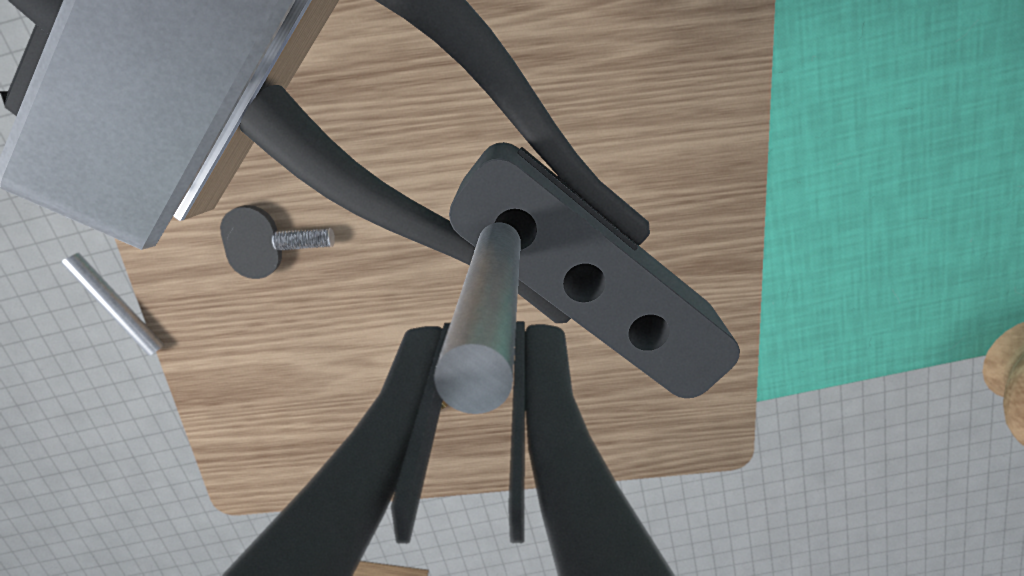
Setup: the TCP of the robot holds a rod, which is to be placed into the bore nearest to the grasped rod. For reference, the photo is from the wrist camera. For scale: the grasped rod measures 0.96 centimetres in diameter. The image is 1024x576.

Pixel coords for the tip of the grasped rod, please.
[499, 243]

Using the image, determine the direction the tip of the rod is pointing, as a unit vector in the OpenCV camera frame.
[0.03, -0.33, 0.94]

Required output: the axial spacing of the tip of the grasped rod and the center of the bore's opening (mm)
3 mm

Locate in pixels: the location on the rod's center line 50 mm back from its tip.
[482, 333]

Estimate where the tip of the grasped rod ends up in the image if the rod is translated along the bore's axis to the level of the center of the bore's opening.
[499, 239]

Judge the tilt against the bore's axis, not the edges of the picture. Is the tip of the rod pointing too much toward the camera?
No

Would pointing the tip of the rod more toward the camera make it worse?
No

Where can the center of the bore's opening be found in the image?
[515, 229]

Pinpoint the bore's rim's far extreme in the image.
[512, 250]

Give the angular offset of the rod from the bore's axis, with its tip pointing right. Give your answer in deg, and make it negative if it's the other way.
+1

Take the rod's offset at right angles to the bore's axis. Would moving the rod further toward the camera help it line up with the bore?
Yes

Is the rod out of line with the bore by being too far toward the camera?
No

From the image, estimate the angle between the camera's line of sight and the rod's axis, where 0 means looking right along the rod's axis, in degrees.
15 degrees

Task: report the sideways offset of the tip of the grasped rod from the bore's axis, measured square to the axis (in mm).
4 mm
